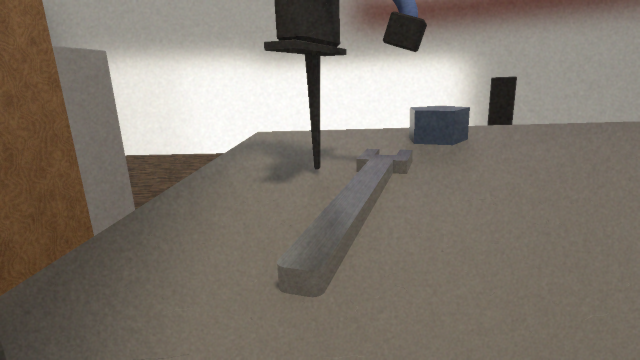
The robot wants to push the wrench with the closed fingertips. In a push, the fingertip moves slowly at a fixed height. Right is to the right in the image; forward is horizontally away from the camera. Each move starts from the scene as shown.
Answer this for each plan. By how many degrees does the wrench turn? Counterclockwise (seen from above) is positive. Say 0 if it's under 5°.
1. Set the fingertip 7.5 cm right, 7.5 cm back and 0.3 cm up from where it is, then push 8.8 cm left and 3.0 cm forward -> 21
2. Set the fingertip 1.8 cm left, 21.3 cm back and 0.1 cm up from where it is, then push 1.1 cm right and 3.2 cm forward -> 0
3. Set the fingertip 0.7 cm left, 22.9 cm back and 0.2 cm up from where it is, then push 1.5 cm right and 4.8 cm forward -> 0
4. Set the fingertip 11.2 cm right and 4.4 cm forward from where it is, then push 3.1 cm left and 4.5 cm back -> 0
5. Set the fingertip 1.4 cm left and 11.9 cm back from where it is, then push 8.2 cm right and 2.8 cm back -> 27
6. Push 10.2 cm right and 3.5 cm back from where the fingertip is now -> -25
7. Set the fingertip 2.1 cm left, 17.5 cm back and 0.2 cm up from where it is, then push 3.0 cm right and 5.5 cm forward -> 0
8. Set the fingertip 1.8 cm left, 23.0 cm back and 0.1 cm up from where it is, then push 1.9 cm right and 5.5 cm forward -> 0
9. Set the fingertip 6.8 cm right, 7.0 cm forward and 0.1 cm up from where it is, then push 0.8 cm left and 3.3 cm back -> 0
